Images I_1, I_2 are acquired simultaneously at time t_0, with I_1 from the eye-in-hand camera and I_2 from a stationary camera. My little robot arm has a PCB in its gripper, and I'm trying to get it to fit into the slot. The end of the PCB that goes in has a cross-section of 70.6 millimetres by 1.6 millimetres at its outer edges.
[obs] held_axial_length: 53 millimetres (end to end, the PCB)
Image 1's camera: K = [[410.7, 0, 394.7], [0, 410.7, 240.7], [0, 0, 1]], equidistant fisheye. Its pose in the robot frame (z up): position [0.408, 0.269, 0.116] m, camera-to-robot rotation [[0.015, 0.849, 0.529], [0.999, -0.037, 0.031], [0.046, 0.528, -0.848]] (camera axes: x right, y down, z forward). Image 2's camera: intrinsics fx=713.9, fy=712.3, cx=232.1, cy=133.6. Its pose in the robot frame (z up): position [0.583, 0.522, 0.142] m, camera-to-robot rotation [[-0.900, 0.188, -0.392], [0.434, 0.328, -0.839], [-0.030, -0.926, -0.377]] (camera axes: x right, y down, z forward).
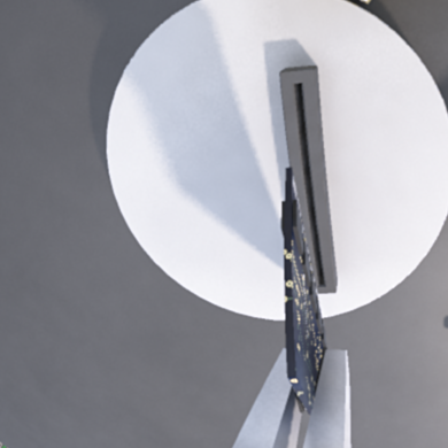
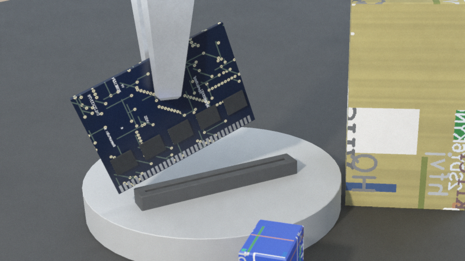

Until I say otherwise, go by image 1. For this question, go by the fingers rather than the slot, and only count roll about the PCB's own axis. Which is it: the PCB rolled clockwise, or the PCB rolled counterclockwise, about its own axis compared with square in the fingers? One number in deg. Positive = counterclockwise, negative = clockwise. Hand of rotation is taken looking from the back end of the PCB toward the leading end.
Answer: -2

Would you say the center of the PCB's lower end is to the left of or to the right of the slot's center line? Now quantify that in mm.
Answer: right, 4.0 mm

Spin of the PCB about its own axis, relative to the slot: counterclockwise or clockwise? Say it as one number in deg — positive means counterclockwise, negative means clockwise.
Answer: -1

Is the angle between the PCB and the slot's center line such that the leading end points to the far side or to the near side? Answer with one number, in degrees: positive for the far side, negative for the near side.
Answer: -16

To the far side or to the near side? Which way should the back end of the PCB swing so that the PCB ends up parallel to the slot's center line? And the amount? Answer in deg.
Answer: near side, 16 deg

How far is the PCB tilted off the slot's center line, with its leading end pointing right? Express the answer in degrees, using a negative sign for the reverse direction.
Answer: -13

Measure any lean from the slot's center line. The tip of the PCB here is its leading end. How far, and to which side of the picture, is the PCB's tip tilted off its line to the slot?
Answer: 13° to the left

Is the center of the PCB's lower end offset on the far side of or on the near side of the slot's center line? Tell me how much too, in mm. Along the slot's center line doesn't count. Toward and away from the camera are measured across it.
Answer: far side, 13.5 mm
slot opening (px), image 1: (309, 196)
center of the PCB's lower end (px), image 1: (306, 254)
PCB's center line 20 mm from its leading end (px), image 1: (309, 311)
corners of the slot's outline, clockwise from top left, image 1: (293, 86), (301, 85), (324, 284), (318, 284)
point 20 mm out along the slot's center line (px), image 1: (299, 227)
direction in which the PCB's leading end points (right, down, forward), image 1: [-0.17, -0.77, 0.61]
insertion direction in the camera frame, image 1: [-0.05, -0.53, 0.85]
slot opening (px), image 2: (218, 173)
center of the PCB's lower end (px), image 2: (188, 155)
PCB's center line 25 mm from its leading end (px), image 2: (170, 112)
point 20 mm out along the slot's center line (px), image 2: (216, 133)
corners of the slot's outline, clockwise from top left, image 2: (146, 189), (282, 157), (284, 159), (148, 191)
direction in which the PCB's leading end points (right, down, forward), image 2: [0.28, 0.77, 0.58]
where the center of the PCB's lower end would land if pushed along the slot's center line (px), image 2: (189, 179)
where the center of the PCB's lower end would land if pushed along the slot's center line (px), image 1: (311, 234)
